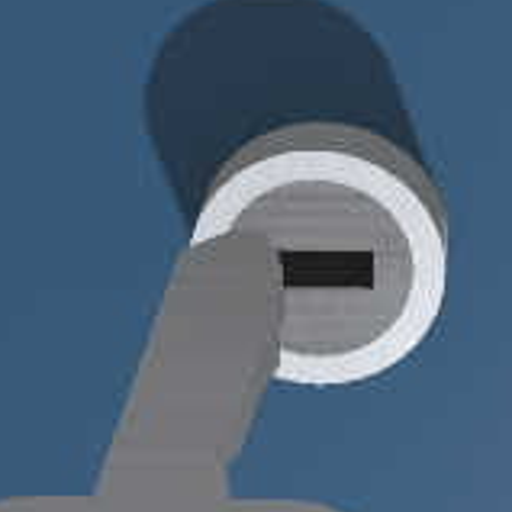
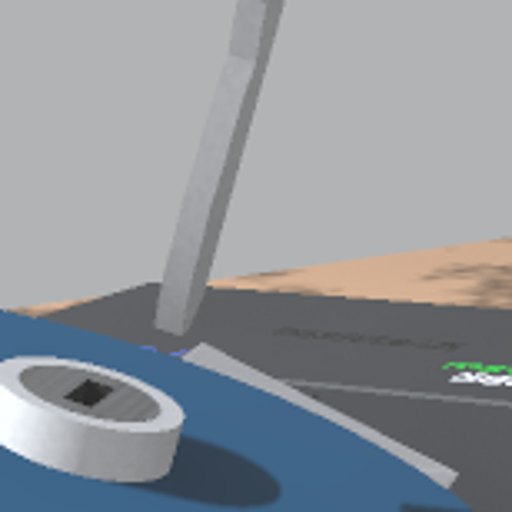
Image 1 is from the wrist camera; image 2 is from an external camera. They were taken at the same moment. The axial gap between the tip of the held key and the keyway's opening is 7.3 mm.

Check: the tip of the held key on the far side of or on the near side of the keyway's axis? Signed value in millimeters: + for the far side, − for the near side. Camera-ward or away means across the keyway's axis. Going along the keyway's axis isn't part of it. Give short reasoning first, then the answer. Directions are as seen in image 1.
Image 1: tip at (245, 249), keyway at (316, 269)
Image 2: tip at (171, 329), keyway at (89, 393)
Let g be the gap along the axis, d the offset away from image 1's camera, and s the offset to the right in image 1
s ≈ -5.1 mm
In image 1 it looks -0.3 mm out along the axis: 0.46 g + 0.89 d + 0.03 s = -0.3
In image 2 it looks 7.8 mm out along the axis: 0.95 g + 0.14 d - 0.27 s = 7.8
Solving: g = 7.3 mm, d = -4.0 mm
Final answer: -4.0
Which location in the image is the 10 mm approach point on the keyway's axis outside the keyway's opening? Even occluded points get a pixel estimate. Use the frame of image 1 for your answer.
(302, 337)
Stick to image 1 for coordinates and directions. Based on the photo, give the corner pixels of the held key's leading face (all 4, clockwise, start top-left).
(227, 231), (262, 231), (263, 268), (228, 267)
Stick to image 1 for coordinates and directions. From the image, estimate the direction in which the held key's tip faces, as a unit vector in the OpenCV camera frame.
[0.02, -0.28, 0.96]
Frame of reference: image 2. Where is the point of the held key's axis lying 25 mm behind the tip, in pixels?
(240, 75)
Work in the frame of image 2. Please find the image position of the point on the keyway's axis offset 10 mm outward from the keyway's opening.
(115, 294)
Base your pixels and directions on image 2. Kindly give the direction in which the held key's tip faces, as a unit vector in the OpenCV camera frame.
[-0.22, 0.92, 0.32]
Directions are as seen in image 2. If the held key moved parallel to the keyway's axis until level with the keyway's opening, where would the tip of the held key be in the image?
(151, 400)
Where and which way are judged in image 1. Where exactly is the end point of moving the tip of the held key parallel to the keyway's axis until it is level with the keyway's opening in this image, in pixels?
(259, 203)
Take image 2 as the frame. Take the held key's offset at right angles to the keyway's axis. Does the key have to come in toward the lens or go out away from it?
in
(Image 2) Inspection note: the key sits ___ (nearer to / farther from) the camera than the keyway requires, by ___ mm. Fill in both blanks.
Farther from, 2.8 mm
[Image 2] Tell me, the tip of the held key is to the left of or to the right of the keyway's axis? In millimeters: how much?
right, 5.8 mm
